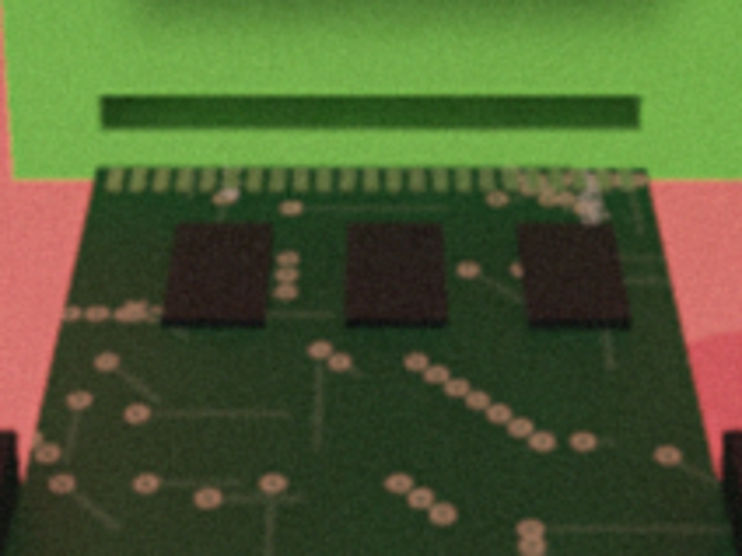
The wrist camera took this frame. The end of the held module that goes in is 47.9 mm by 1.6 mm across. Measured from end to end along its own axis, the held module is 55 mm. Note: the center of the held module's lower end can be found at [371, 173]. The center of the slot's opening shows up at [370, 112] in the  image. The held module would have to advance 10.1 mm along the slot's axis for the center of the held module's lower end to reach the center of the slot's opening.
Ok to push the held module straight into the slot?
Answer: Yes. It's lined up and straight, so guide it straight in.
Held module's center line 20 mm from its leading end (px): [370, 315]
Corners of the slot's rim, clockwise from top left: [98, 95], [642, 95], [640, 128], [100, 128]
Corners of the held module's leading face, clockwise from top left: [101, 165], [640, 165], [639, 181], [102, 181]
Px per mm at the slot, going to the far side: 9.5
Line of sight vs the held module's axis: 33°
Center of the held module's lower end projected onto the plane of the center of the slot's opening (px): [371, 113]
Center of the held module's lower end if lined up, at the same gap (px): [370, 172]
